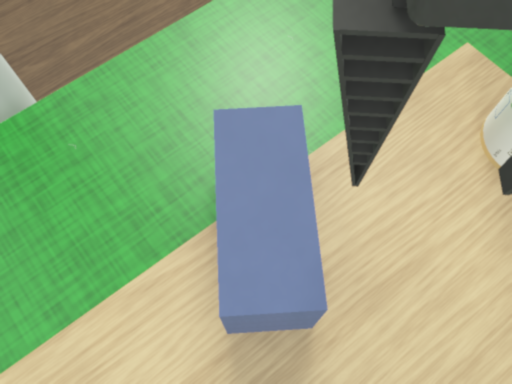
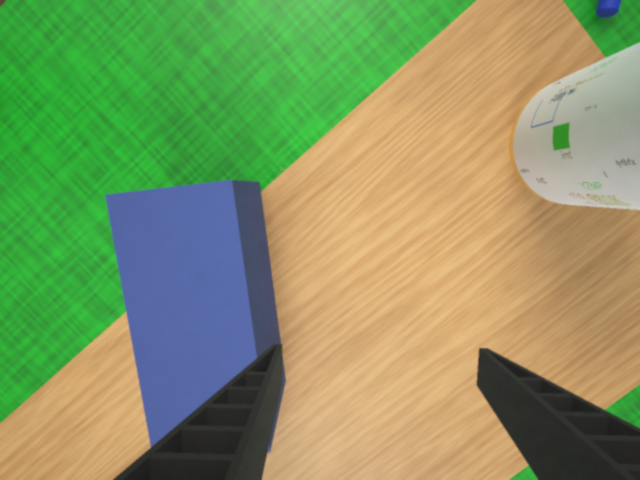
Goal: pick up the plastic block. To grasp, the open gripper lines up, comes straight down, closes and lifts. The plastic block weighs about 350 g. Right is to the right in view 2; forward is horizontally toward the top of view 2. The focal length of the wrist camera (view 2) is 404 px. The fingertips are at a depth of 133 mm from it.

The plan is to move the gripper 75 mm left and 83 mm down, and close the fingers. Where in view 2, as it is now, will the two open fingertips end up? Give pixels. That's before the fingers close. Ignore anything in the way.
(159, 294) and (278, 296)

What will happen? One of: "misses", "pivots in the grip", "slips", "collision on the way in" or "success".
success

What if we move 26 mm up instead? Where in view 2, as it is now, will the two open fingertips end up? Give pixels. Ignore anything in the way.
(271, 405) and (513, 411)

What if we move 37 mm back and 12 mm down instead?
(287, 443) and (460, 447)
